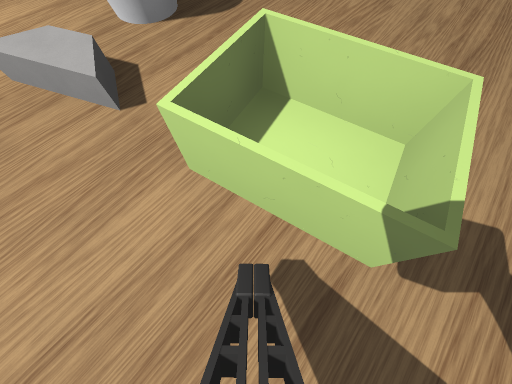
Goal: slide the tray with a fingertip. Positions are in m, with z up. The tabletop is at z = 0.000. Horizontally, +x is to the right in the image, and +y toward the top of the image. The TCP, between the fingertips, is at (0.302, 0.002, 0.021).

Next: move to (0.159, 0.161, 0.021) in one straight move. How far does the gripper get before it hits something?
About 0.143 m

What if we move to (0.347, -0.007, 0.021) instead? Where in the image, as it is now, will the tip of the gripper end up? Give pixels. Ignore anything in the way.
(374, 303)

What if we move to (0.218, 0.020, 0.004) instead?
(85, 238)

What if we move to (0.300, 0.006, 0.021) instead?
(249, 263)
